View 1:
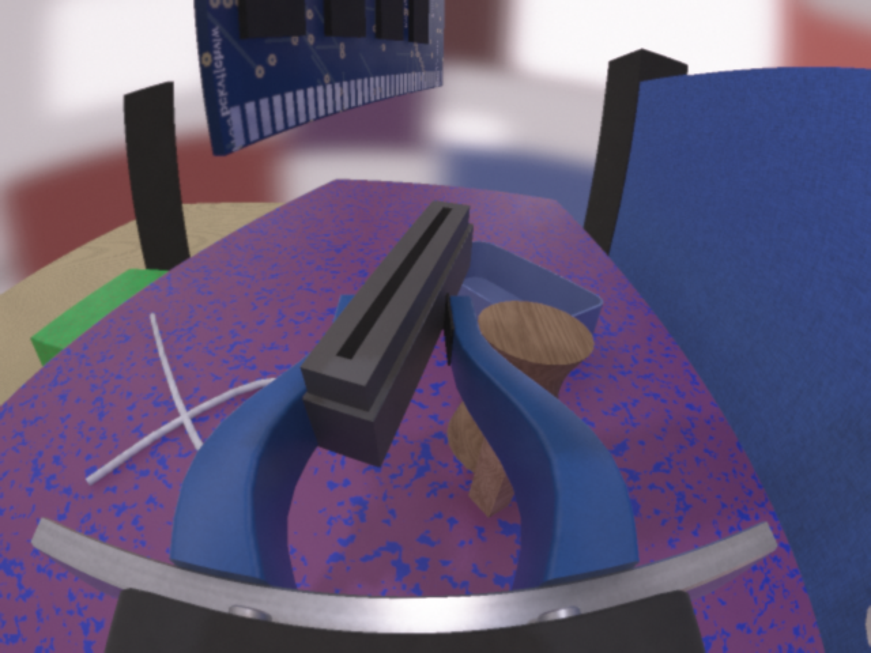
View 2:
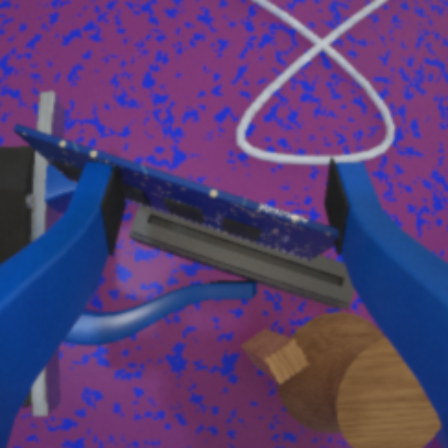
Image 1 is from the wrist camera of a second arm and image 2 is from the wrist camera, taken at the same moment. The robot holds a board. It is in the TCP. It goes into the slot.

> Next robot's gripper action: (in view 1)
Move the board 5.2 mm right and 17.1 mm farther from the camera. Then slide it straight in.
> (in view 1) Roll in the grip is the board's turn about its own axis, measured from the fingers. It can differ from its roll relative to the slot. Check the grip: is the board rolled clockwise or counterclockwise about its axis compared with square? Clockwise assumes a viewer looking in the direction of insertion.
clockwise
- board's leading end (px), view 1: [380, 100]
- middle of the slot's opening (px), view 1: [410, 259]
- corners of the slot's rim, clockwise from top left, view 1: [443, 206], [452, 208], [351, 359], [335, 355]
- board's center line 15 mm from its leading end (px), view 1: [378, 9]
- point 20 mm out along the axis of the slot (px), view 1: [410, 180]
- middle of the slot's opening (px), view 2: [245, 250]
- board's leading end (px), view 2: [186, 217]
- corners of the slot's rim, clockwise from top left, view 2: [150, 213], [344, 277], [341, 286], [147, 222]
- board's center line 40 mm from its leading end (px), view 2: [171, 181]
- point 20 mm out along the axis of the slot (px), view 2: [248, 243]
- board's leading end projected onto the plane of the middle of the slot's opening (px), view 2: [195, 238]
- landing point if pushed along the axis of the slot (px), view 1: [388, 301]
